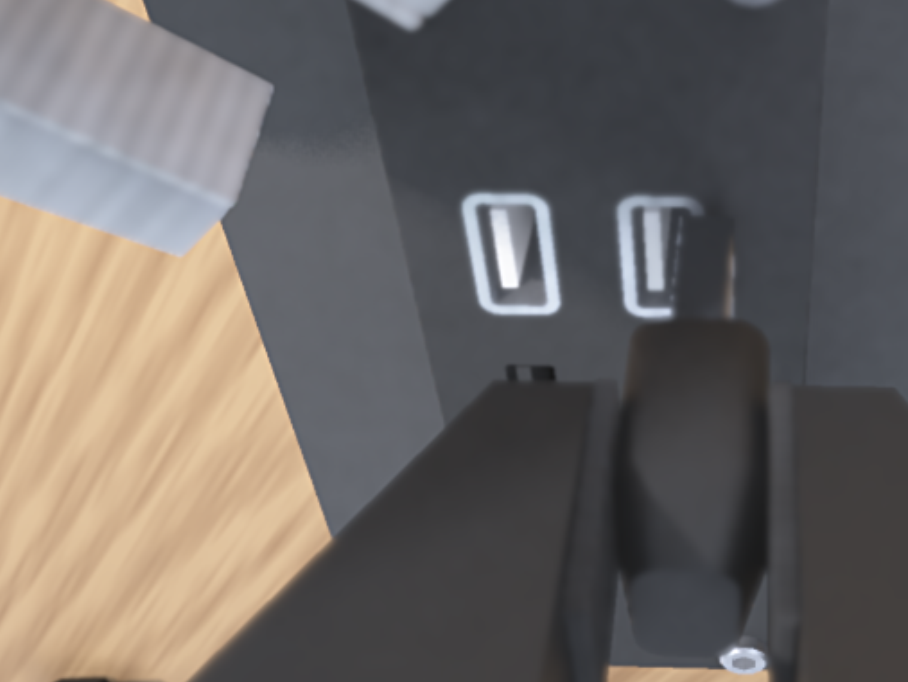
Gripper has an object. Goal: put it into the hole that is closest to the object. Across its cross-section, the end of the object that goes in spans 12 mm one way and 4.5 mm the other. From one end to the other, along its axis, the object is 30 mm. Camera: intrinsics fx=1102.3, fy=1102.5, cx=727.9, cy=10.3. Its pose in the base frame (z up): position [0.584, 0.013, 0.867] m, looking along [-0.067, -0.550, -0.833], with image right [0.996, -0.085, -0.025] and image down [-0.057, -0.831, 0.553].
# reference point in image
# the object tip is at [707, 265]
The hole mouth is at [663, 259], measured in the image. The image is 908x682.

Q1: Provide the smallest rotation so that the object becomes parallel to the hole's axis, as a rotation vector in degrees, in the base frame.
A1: [1, 0, 0]

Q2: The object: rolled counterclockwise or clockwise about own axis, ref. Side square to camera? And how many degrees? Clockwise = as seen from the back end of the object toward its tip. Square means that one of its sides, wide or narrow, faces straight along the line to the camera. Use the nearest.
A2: 3° counterclockwise

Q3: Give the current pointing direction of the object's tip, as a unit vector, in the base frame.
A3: [0.01, -0.01, -1.00]

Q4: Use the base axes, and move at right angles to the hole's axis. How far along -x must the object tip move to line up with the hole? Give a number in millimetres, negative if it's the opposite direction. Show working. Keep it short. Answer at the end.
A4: Move right ≈ -3.9 mm, along [0.99, -0.16, 0.00]
Move to the far side ≈ 1.2 mm, along [-0.16, -0.99, 0.00]
x: -3.9 × 0.99 + 1.2 × -0.16 = -4.1 mm
So: 4.1

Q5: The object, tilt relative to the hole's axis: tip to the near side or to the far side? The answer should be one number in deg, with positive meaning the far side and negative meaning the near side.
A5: 1

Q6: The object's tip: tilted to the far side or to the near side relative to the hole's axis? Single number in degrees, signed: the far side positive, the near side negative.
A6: 1

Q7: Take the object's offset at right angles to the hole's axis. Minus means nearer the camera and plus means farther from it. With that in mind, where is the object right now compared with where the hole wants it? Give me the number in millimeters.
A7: -1.2 mm

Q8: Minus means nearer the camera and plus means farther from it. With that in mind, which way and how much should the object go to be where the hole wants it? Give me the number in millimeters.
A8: +1.2 mm

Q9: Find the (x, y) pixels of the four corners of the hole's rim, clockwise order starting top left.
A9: [629, 205], [691, 206], [694, 309], [636, 308]

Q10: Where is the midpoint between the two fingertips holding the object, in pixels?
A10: [695, 437]

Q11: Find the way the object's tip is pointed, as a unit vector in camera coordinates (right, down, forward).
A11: [0.03, -0.54, 0.84]

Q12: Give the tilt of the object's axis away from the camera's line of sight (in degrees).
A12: 46

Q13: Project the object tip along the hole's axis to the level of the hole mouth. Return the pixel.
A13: [708, 252]

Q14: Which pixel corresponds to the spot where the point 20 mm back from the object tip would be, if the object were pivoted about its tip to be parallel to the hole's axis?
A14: [696, 474]
